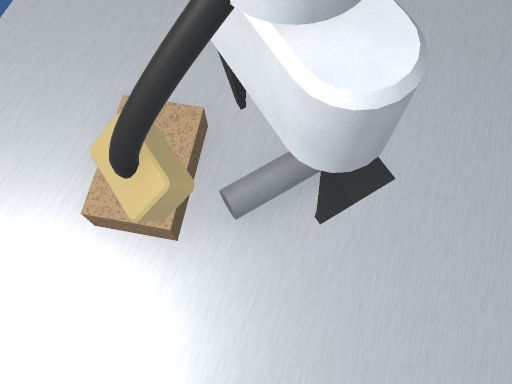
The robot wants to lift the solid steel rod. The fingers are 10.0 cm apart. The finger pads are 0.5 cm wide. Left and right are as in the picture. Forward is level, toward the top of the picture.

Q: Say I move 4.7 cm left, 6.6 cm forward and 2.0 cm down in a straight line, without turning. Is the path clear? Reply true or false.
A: true
